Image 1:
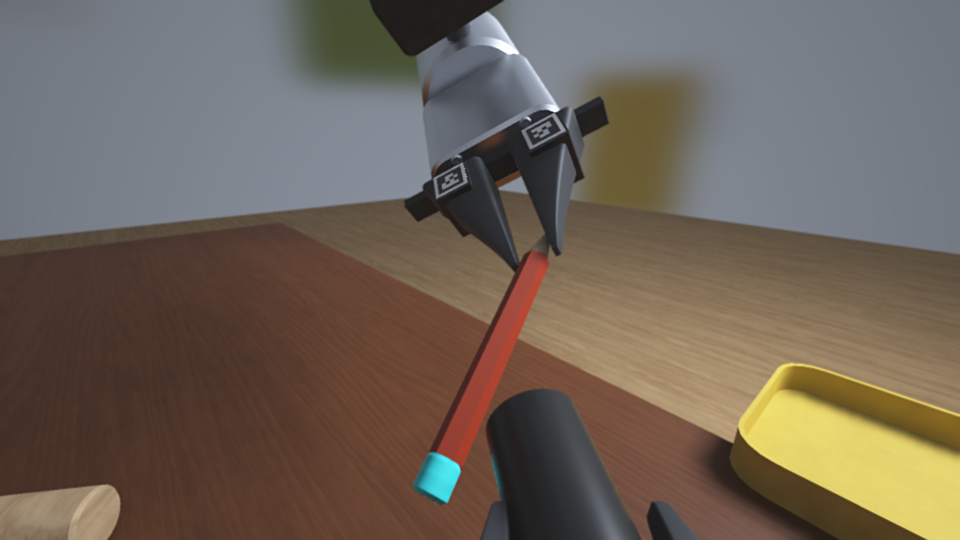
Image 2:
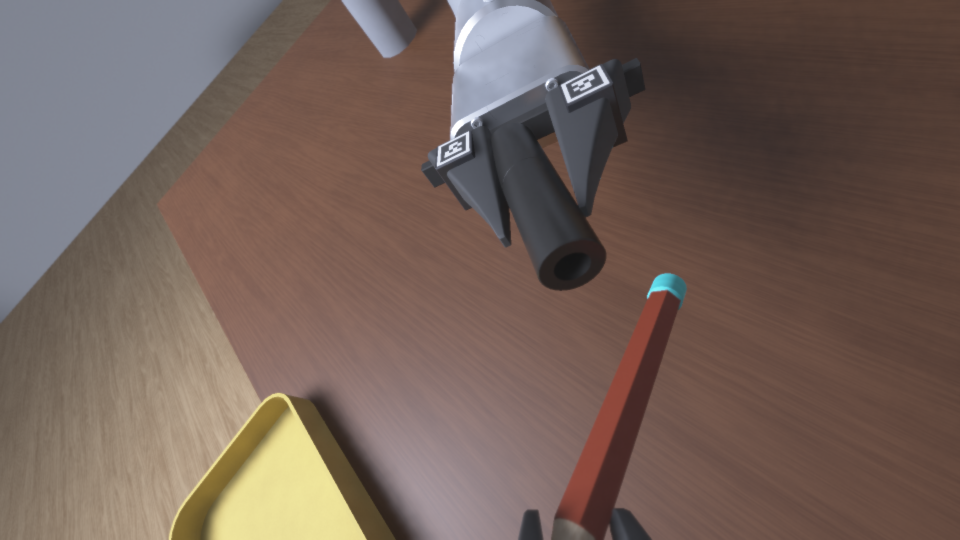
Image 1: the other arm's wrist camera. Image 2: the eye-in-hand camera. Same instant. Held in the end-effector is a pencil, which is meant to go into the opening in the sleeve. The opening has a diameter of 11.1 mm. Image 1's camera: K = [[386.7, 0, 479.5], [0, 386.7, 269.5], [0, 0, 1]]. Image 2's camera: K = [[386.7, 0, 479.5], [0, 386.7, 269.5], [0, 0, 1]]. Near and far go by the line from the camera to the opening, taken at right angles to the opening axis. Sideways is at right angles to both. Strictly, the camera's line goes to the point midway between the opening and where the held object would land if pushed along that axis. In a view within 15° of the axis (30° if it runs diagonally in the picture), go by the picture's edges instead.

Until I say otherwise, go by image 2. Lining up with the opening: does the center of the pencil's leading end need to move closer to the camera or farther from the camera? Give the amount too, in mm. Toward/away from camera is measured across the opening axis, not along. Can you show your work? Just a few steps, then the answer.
Image 2: leading end at x=670, y=285, opening at x=572, y=266
Image 1: leading end at x=427, y=498, opening at x=531, y=422
Let g be the gap along the axis, d the offset away from image 2's camera, and s the offset to the right in image 2
s ≈ 21.0 mm
In image 2 it looks 18.3 mm out along the axis: 0.76 g + 0.65 d - 0.08 s = 18.3
In image 1 it looks -8.4 mm out along the axis: 0.79 g - 0.56 d + 0.24 s = -8.4
Solving: g = 2.6 mm, d = 27.7 mm
So: Closer, 27.7 mm
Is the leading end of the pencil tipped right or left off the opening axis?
Right
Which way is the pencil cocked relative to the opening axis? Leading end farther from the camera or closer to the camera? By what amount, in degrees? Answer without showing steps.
Farther, 33°
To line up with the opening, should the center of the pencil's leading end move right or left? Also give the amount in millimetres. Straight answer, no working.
Left, 21.0 mm
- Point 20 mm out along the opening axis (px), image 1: x=509, y=361
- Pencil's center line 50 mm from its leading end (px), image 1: x=503, y=330
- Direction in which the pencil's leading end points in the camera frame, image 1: [-0.41, 0.75, -0.52]
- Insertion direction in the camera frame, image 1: [0.17, 0.46, -0.87]
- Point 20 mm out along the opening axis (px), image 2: x=599, y=320
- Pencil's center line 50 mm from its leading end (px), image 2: x=626, y=402
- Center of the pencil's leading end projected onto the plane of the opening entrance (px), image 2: x=665, y=279
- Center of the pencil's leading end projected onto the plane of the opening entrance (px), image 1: x=428, y=508
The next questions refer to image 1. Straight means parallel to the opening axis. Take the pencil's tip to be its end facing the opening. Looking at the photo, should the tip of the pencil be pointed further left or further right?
It should be pointed further right.
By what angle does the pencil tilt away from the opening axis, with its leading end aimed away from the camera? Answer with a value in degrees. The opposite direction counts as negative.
26
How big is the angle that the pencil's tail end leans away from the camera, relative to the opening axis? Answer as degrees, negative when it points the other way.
-26
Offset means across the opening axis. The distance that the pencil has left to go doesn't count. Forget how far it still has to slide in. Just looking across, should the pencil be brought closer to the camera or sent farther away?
closer
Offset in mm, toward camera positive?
-22.4 mm
